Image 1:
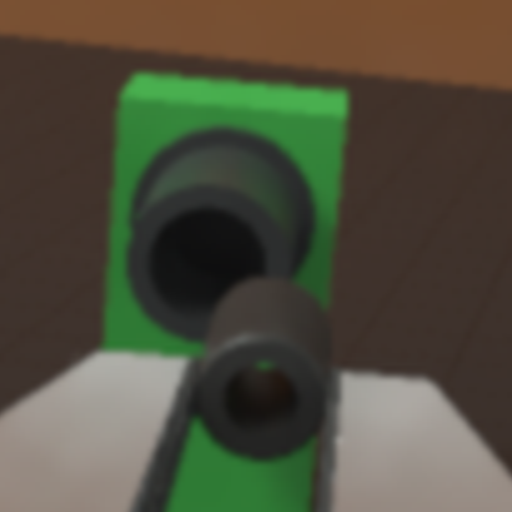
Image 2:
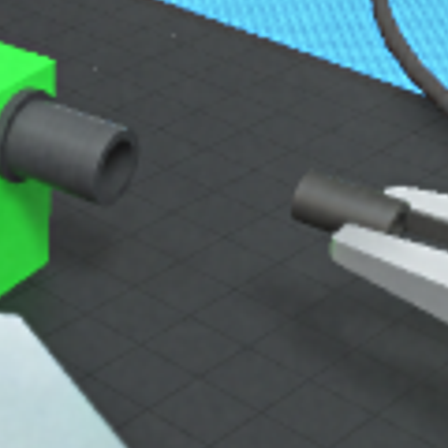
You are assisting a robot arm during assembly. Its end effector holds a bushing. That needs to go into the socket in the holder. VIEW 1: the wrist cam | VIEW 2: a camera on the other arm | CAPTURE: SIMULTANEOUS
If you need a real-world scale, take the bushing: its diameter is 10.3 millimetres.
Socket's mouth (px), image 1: (207, 265)
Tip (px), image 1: (270, 335)
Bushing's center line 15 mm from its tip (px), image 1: (263, 383)
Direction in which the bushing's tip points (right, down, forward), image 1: [0.04, -0.27, 0.96]
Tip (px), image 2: (304, 195)
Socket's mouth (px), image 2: (116, 168)
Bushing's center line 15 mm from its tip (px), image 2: (376, 219)
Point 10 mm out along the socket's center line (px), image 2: (158, 182)
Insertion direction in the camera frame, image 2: [-0.77, -0.35, 0.54]
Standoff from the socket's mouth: 38.2 mm
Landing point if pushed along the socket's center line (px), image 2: (138, 140)
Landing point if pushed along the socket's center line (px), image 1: (287, 241)

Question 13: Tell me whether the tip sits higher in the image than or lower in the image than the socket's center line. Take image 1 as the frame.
Higher

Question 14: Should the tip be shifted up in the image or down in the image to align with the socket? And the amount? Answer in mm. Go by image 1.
Down, 2.6 mm

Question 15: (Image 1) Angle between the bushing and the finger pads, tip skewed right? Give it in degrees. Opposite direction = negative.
-1

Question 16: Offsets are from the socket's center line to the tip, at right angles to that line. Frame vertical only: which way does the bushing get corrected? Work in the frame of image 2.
Toward the bottom
